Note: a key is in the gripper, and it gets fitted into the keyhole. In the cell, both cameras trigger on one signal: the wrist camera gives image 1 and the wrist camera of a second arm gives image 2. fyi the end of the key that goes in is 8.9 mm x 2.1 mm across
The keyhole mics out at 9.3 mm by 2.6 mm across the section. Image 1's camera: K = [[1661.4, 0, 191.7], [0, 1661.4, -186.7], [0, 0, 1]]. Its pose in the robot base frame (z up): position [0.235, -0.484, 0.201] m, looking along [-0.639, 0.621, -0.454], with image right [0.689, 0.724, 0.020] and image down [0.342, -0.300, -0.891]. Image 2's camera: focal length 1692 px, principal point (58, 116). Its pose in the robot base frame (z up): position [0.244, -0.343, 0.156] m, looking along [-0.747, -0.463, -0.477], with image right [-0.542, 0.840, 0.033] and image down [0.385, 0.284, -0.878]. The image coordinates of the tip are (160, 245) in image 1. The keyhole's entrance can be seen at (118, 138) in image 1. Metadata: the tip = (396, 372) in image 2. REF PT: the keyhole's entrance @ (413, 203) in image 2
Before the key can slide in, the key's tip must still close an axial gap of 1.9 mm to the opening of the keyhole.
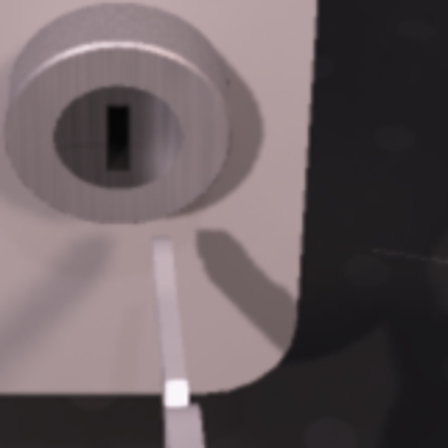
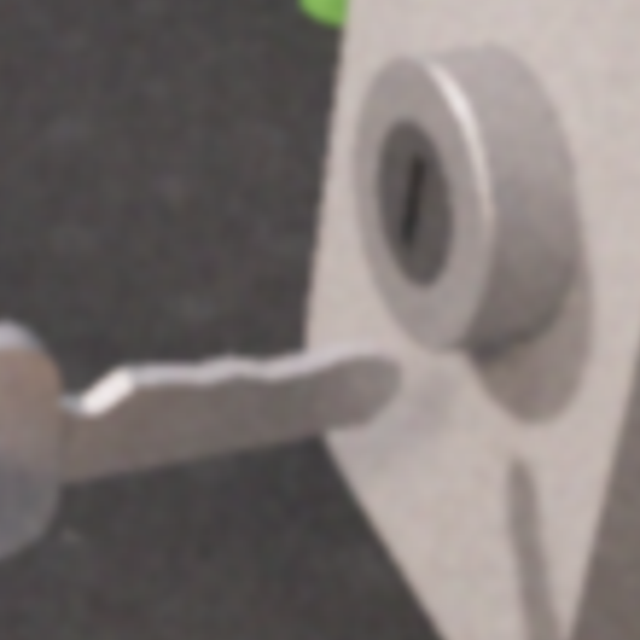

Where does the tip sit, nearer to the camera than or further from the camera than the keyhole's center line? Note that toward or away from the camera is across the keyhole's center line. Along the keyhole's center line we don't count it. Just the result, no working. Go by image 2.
Further
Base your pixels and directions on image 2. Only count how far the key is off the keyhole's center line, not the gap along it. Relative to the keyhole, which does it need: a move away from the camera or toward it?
toward
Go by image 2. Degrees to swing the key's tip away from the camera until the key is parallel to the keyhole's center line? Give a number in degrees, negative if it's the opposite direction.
-3
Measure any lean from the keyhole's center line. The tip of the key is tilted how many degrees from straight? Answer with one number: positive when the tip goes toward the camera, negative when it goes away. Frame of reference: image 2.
-3°
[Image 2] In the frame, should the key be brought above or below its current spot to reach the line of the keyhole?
Above
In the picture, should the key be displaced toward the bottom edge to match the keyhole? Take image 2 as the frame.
No
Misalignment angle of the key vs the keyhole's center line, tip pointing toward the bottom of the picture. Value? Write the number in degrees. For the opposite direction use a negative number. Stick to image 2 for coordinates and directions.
-2
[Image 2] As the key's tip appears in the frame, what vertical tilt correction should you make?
Tip tilted down
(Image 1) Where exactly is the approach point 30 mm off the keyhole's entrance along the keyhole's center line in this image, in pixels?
(111, 329)
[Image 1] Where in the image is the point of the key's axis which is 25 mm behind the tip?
(176, 408)
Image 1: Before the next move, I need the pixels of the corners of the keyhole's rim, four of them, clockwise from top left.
(106, 105), (129, 105), (129, 170), (106, 170)
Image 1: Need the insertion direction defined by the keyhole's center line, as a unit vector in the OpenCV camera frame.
[-0.02, -0.45, 0.89]
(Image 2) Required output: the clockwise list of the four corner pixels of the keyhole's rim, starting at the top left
(414, 148), (427, 163), (412, 256), (399, 240)
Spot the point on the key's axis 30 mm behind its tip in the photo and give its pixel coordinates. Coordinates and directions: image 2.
(74, 430)
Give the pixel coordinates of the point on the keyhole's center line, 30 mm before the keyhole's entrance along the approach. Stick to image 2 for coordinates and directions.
(80, 241)
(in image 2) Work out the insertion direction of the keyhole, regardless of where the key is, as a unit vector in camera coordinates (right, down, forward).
[0.97, -0.09, 0.24]
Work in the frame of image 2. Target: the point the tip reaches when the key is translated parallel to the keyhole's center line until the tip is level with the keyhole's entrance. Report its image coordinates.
(416, 369)
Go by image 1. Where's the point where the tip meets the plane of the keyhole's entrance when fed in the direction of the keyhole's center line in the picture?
(160, 234)
